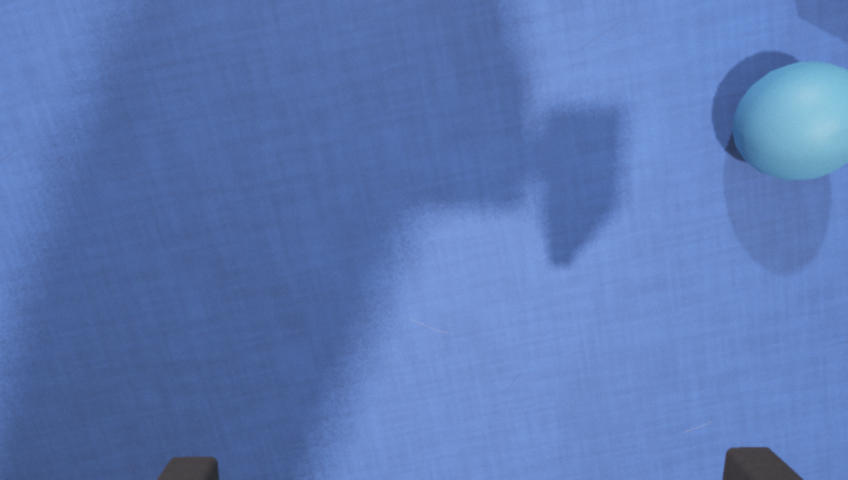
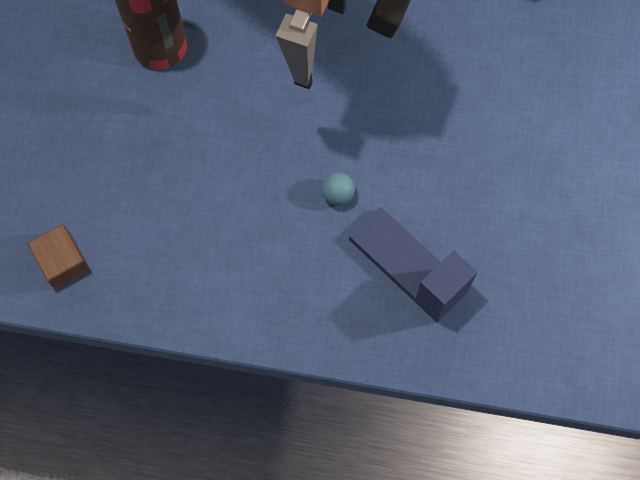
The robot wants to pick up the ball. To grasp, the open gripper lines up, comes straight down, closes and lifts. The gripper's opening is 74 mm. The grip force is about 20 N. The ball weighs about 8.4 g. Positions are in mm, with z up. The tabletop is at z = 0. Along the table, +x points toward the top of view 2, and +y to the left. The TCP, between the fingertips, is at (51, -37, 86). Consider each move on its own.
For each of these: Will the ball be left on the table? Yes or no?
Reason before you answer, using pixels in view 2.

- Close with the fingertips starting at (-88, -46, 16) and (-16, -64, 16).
Open fingertips: (331, 222) and (350, 149)
Their height above the table: 16 mm
Way in: clear.
The fingers overlap it by 14 mm from their tips.
Width at the pads: 28 mm
Once gripped, the pads press on it about 10° from head-on.
Weight: about 8.4 g
Center of mass: (338, 188), 2 mm horizontally from the middle of where it's gripped
The pads can hold that.
Answer: No

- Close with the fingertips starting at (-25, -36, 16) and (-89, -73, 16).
Open fingertips: (319, 158) and (360, 224)
Their height above the table: 16 mm
Way in: clear.
The fingers overlap it by 14 mm from their tips.
Width at the pads: 29 mm
Once gripped, the pads press on it about 10° from head-on.
Weight: about 8.4 g
Center of mass: (338, 188), 0 mm horizontally from the middle of where it's gripped
The pads can hold that.
Answer: No

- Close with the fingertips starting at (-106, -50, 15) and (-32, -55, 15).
Open fingertips: (335, 241) and (340, 166)
Their height above the table: 15 mm
Way in: clear.
The fingers overlap it by 15 mm from their tips.
Width at the pads: 29 mm
Once gripped, the pads press on it about 5° from head-on.
Weight: about 8.4 g
Center of mass: (338, 188), 1 mm horizontally from the middle of where it's gripped
The pads can hold that.
Answer: No

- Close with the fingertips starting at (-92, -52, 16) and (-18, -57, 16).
Open fingertips: (337, 226) and (342, 151)
Their height above the table: 16 mm
Way in: clear.
The fingers overlap it by 14 mm from their tips.
Width at the pads: 28 mm
Once gripped, the pads press on it about 10° from head-on.
Weight: about 8.4 g
Center of mass: (338, 188), 1 mm horizontally from the middle of where it's gripped
The pads can hold that.
Answer: No
